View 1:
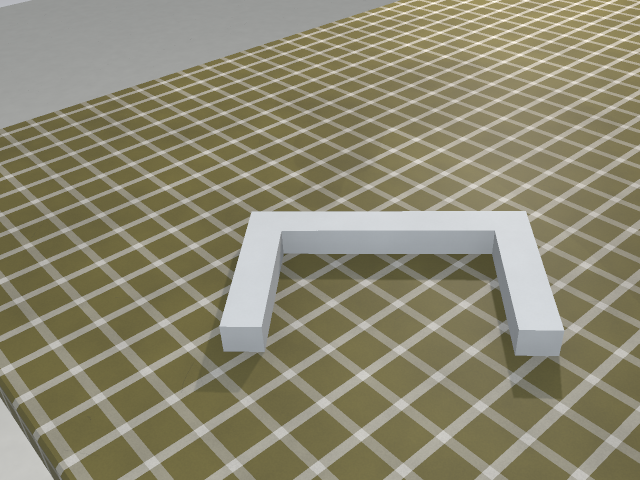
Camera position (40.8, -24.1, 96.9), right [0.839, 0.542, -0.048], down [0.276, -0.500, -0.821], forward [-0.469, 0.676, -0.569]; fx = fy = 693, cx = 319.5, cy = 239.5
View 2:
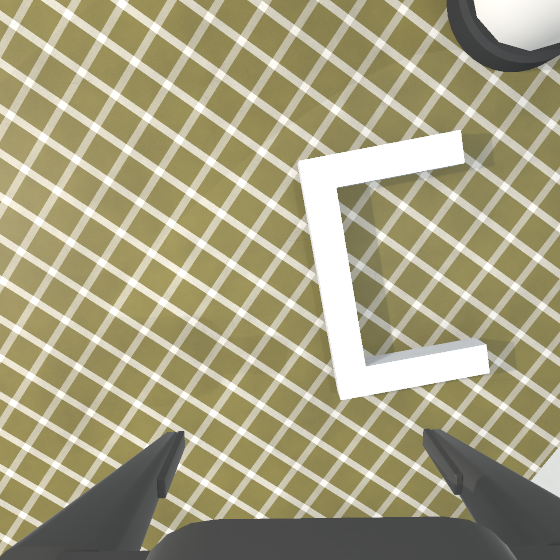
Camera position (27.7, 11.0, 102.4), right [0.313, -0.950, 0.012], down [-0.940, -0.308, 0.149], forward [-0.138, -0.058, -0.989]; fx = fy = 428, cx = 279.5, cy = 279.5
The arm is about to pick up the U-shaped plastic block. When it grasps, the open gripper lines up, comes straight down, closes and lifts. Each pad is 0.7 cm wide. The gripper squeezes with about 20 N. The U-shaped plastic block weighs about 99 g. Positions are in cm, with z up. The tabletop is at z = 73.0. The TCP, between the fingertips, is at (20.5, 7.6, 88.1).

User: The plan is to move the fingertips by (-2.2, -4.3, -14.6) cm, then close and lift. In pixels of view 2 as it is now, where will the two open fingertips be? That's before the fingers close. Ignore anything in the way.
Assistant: (277, 377) and (397, 376)

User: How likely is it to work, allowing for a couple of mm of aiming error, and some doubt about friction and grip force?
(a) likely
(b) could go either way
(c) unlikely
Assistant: c
